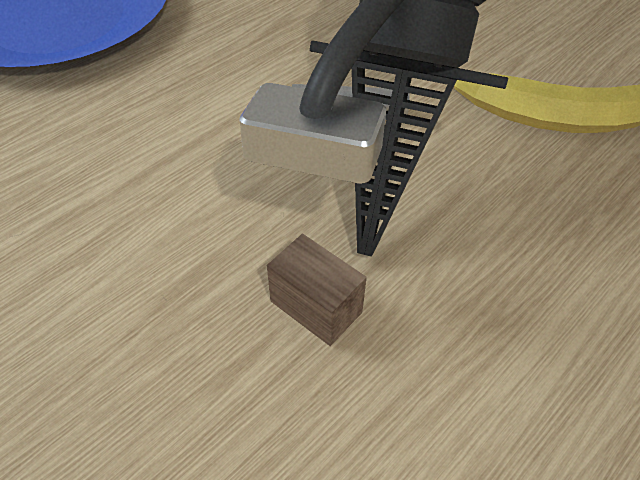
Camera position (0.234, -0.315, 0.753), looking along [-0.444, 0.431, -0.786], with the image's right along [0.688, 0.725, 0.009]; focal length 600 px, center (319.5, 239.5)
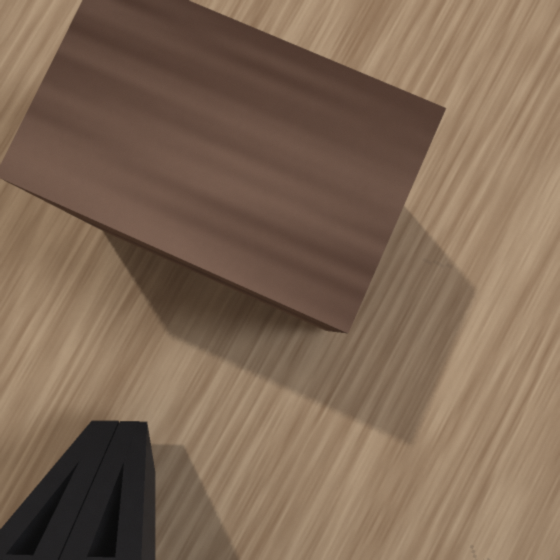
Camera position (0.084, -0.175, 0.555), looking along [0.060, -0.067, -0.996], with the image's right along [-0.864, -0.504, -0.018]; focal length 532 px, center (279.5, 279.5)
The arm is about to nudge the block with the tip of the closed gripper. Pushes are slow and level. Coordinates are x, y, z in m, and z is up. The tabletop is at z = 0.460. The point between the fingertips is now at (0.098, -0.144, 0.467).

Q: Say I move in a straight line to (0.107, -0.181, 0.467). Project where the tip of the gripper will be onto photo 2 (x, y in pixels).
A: (192, 226)

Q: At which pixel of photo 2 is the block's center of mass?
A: (235, 183)

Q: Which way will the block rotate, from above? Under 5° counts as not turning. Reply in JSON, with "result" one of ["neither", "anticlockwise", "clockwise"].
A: {"result": "clockwise"}

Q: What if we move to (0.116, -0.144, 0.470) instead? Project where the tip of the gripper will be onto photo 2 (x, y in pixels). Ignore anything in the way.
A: (23, 391)

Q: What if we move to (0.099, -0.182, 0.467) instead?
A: (236, 245)
